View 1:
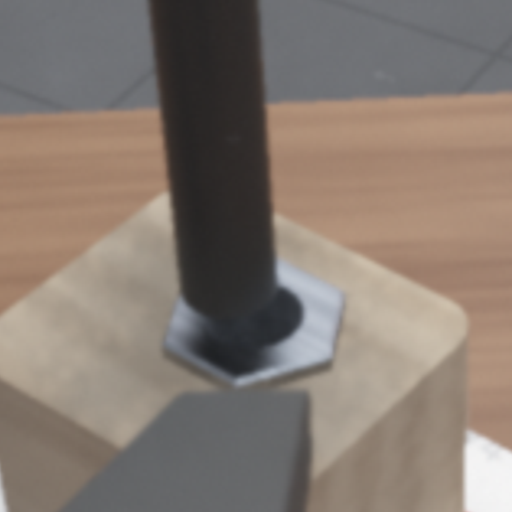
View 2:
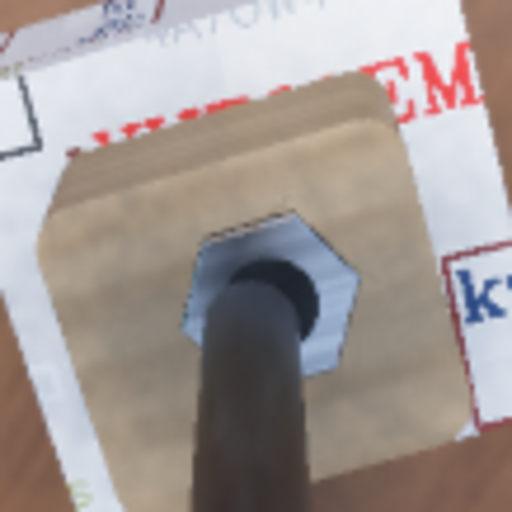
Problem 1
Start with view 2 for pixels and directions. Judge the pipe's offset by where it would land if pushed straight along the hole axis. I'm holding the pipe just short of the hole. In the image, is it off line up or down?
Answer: down
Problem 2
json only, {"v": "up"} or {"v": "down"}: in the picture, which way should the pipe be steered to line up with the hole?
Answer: {"v": "up"}
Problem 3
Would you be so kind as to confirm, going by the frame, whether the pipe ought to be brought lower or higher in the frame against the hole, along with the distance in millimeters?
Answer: Higher, 1.3 mm
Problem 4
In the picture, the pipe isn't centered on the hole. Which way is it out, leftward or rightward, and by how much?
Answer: Leftward, 1.9 mm
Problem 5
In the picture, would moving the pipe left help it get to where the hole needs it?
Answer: No
